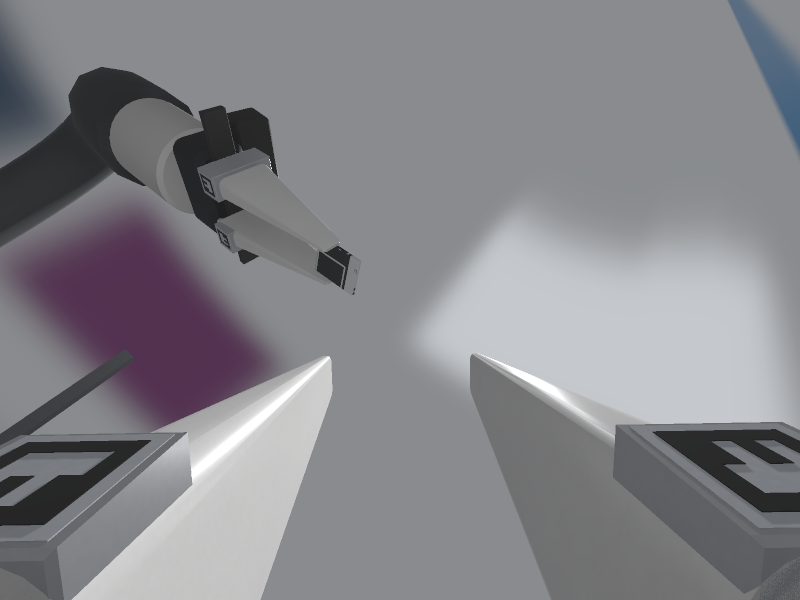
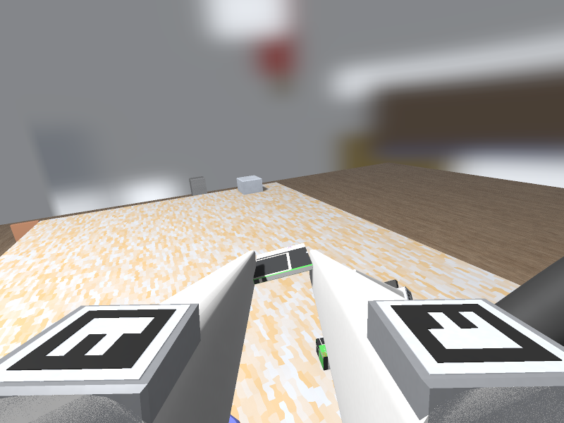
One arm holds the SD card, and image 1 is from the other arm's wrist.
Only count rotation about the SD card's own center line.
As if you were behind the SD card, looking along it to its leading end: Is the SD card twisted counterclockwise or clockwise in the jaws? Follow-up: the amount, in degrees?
Counterclockwise, 13°
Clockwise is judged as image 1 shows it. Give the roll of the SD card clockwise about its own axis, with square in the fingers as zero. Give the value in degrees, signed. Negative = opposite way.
13
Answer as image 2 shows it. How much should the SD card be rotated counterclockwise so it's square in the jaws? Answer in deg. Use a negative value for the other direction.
-13
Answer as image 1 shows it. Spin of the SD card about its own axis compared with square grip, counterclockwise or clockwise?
Clockwise
